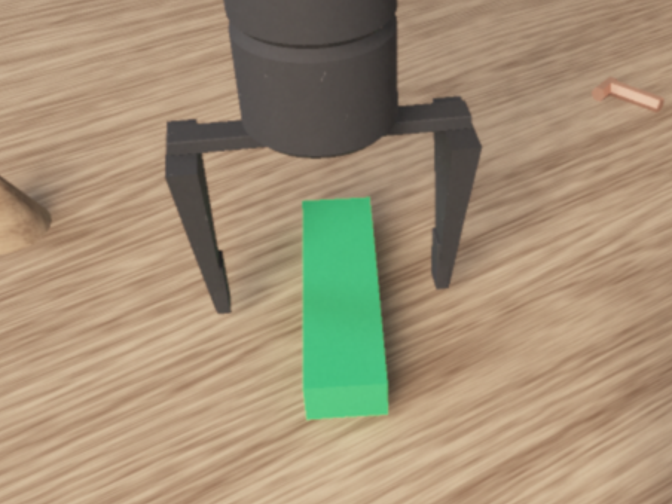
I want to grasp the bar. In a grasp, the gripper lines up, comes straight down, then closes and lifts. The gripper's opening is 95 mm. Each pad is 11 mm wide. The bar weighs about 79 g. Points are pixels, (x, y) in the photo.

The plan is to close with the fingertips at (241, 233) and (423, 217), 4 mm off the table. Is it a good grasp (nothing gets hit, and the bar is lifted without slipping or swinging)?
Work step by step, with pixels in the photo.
Way in: clear.
The fingers overlap it by 15 mm from their tips.
Width at the pads: 34 mm
Once gripped, the pads press on it head-on.
Weight: about 79 g
Center of mass: (341, 297), 63 mm horizontally from the middle of where it's gripped
The pads can hold that.
Answer: Yes.
